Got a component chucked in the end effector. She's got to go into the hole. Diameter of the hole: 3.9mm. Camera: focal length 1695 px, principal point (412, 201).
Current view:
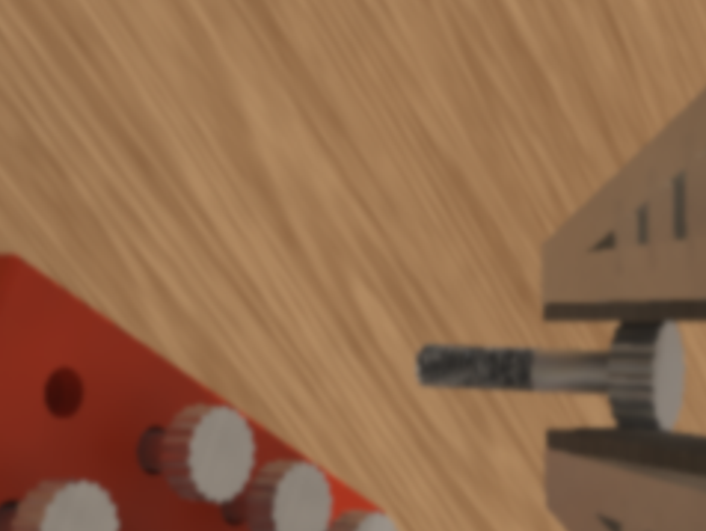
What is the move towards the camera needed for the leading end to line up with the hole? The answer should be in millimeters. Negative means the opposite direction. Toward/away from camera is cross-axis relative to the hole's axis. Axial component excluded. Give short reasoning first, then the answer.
Leading end at (423, 365), hole at (64, 392)
Gap along the axis ≈ 28.1 mm
Pushed straight in, it lands at (133, 362)
Its miss has a component of 67.8 px away from the camera
Scale that way ≈ 9.9 px/mm
Offset = 67.8 / 9.9 = 6.8 mm
So: 6.8
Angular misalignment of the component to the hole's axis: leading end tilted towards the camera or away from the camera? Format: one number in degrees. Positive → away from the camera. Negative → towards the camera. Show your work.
If it were straight, the component would be seen about 53° from end-on
It's seen about 65° from end-on
Its back end leans 65 - 53 = 12° away from the camera, so its leading end points towards the camera
So: -12
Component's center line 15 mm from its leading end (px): (637, 374)
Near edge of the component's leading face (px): (414, 364)
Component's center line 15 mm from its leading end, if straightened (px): (616, 367)
